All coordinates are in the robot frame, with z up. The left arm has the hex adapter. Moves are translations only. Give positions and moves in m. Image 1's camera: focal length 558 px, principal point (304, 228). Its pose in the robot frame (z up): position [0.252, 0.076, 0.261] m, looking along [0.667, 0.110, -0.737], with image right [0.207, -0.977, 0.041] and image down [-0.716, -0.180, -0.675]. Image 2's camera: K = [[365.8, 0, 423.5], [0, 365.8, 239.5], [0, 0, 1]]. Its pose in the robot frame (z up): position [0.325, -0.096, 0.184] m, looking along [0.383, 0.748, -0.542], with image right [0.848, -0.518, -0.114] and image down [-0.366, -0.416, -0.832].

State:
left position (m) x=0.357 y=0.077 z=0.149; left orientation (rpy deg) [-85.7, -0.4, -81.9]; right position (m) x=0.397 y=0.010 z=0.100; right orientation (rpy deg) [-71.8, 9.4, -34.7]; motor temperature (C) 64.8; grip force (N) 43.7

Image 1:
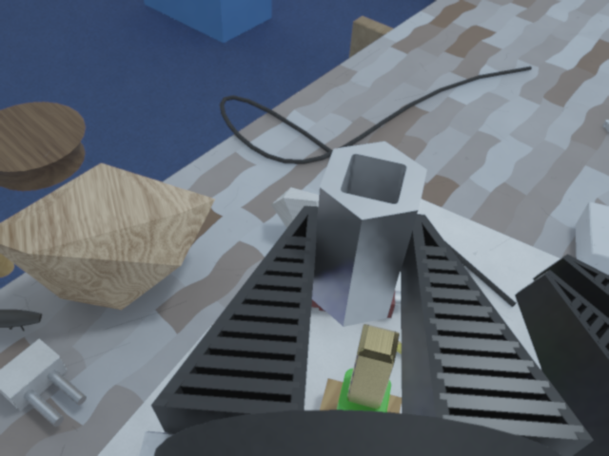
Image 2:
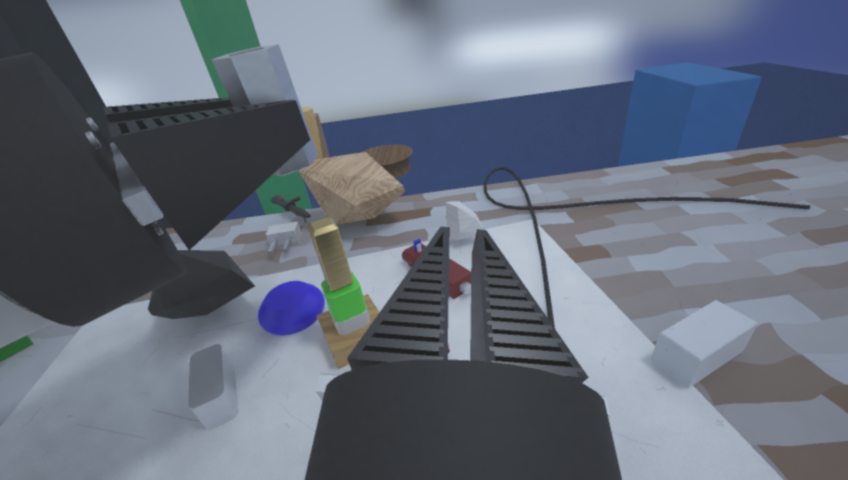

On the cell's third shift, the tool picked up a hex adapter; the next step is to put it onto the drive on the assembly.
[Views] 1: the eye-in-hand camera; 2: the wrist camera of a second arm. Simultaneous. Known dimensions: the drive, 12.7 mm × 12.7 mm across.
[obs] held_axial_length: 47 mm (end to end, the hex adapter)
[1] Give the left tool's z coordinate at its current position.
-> 0.149
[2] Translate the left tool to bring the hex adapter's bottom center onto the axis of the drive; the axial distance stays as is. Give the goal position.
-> x=0.360 y=0.066 z=0.149
